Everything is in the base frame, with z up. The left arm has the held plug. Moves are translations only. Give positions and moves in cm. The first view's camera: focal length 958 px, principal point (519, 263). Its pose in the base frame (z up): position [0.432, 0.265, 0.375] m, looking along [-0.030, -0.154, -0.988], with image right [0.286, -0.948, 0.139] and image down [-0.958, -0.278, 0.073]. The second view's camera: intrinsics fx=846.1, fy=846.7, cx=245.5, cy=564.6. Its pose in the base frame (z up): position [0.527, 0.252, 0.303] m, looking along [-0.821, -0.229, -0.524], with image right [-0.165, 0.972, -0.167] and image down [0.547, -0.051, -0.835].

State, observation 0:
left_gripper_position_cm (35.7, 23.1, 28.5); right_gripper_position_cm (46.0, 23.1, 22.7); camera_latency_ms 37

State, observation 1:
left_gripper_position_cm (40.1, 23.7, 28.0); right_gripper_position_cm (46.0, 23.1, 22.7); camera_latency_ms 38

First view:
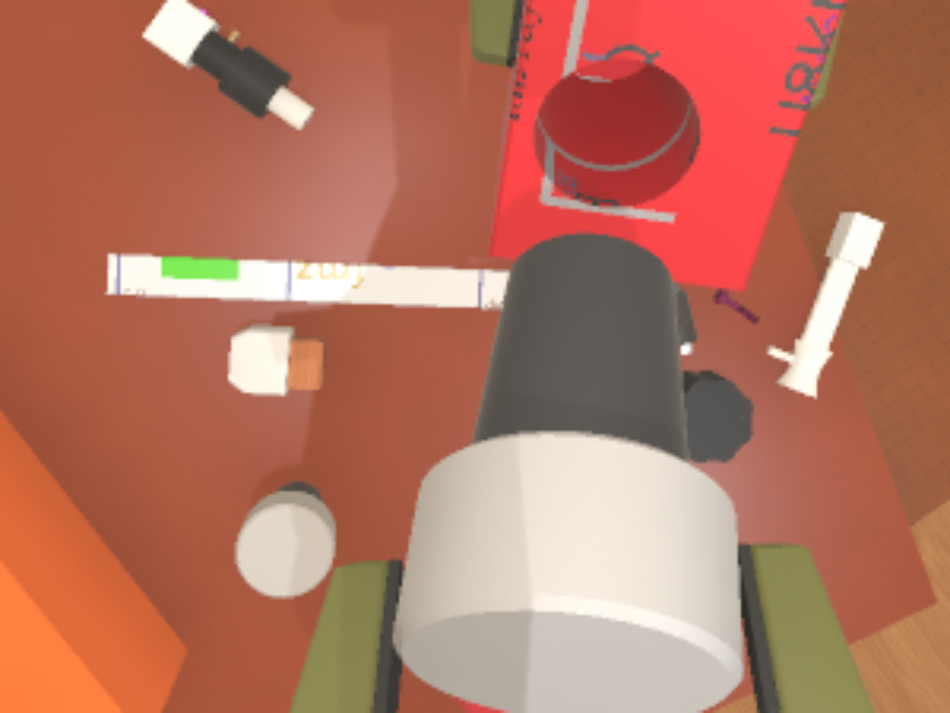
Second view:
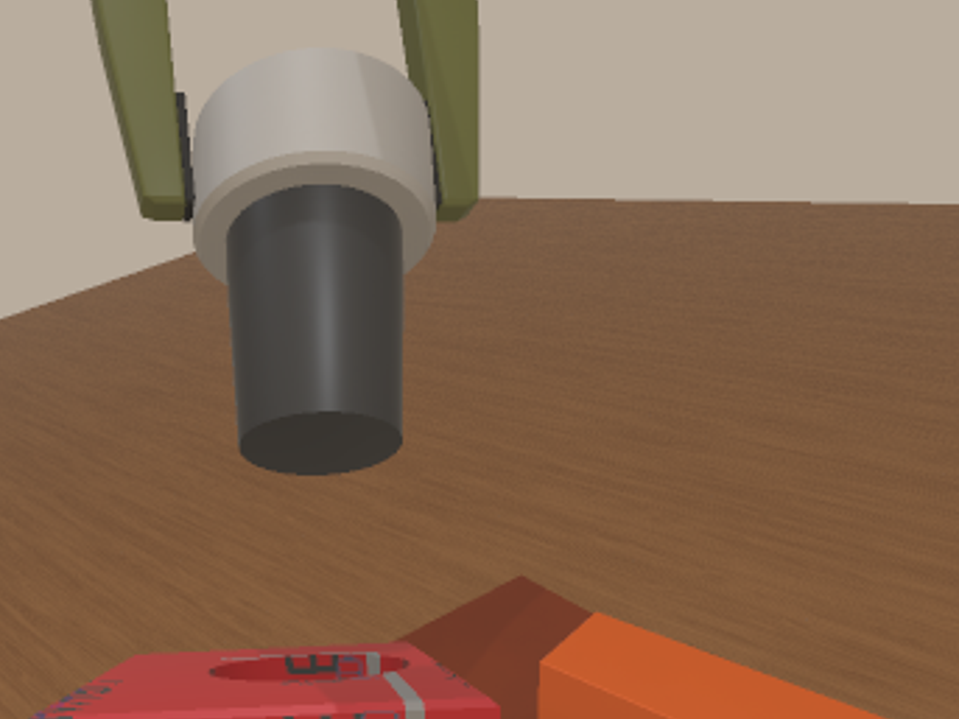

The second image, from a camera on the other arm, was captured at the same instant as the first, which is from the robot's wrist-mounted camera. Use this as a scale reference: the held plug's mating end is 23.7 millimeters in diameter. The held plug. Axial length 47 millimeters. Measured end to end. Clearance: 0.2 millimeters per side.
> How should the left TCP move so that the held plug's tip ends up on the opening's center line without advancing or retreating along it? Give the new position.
(40.8, 23.5, 28.4)
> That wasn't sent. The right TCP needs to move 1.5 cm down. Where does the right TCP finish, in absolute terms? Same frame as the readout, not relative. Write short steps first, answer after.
Now at (46.0, 23.1, 22.7)
Move by (0.0, 0.0, -1.5)
x: 46.0 + 0.0 = 46.0
y: 23.1 + 0.0 = 23.1
z: 22.7 - 1.5 = 21.2
So: (46.0, 23.1, 21.2)
